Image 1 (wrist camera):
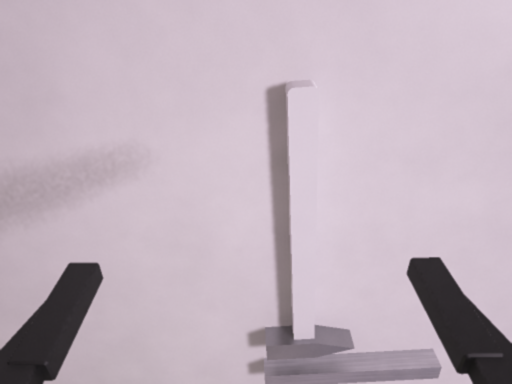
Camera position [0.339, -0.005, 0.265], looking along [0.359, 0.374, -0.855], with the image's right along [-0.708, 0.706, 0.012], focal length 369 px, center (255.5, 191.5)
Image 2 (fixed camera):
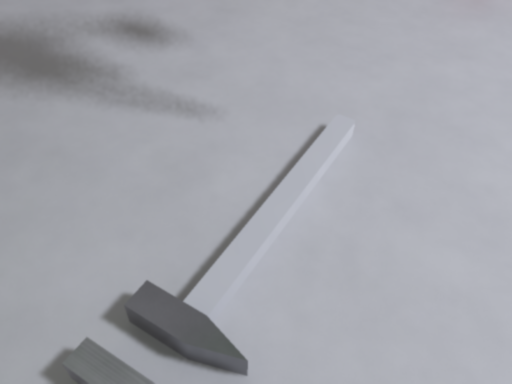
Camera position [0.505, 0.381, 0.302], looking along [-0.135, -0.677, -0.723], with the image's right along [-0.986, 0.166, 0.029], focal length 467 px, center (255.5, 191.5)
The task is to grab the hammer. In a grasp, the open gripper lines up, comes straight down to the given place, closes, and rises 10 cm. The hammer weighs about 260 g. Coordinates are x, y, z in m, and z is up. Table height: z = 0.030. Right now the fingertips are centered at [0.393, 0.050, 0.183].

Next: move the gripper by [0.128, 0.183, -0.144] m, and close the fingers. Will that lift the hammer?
No.

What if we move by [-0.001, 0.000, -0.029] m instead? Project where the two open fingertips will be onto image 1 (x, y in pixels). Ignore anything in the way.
[130, 213] and [380, 210]

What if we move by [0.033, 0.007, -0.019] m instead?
[87, 291] and [325, 288]

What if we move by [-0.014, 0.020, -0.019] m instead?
[193, 240] and [453, 237]

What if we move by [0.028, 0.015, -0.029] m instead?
[121, 277] and [345, 273]

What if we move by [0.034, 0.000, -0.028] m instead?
[78, 266] and [308, 262]
